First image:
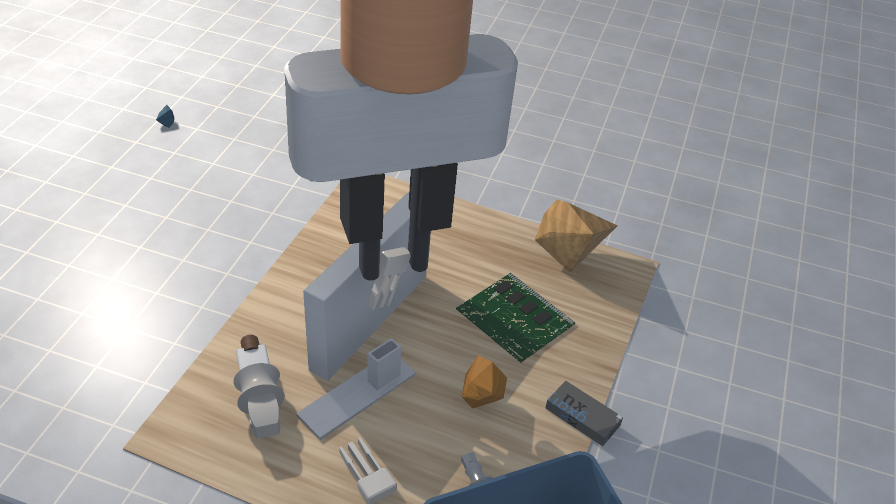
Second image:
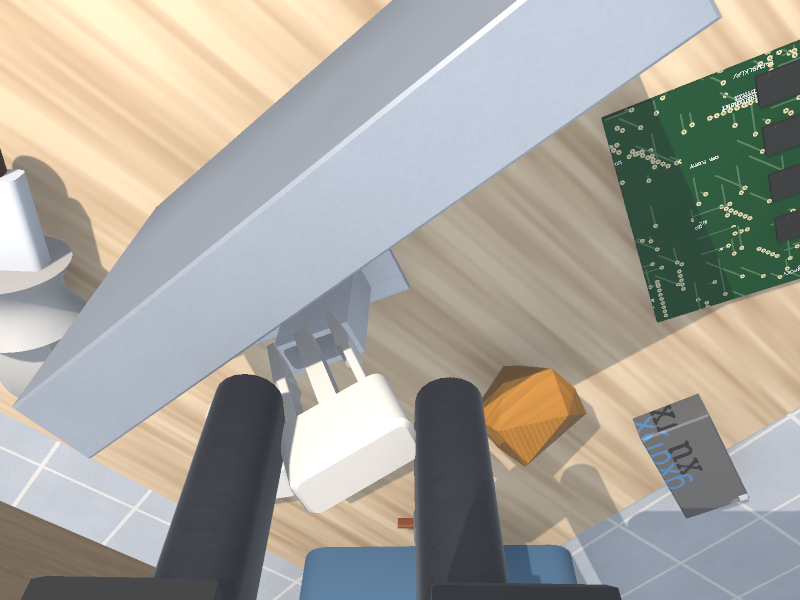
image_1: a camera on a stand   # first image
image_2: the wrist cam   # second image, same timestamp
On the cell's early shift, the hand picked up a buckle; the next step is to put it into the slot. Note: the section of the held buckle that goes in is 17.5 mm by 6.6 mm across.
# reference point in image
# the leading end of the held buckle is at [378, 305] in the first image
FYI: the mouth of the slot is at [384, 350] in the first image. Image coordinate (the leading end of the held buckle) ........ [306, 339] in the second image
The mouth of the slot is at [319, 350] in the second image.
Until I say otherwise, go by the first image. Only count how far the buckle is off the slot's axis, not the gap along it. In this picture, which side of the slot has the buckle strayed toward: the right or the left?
It has strayed toward the left.
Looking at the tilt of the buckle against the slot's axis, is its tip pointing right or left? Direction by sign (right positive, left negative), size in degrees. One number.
-16.2
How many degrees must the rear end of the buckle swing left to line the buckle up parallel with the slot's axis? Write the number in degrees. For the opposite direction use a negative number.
16.2
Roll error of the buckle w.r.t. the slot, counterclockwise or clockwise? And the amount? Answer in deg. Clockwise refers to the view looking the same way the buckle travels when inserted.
1.6° clockwise
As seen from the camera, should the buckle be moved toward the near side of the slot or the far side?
near
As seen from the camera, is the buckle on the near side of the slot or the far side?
far
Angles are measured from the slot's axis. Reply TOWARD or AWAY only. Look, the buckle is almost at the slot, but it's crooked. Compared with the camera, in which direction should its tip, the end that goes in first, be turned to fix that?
AWAY
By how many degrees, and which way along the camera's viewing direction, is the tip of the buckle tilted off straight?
13.2° toward the camera
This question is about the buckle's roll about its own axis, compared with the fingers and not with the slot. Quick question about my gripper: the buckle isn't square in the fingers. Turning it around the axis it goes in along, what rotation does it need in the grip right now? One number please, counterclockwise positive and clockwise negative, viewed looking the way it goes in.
-24.7°
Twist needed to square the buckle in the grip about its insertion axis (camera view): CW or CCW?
CW
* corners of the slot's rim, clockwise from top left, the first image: [370, 353], [391, 340], [398, 346], [377, 359]
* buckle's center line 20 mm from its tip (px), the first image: [386, 281]
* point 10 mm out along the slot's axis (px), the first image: [384, 340]
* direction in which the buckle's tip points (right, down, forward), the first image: [-0.32, 0.83, 0.46]
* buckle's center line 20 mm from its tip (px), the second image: [326, 389]
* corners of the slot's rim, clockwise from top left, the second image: [281, 350], [344, 328], [356, 349], [295, 370]
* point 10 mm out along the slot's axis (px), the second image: [314, 374]
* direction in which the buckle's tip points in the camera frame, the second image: [-0.31, -0.42, 0.85]
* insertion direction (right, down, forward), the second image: [0.02, -0.56, 0.83]
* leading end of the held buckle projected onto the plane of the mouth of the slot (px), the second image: [318, 282]
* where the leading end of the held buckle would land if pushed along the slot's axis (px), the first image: [377, 327]
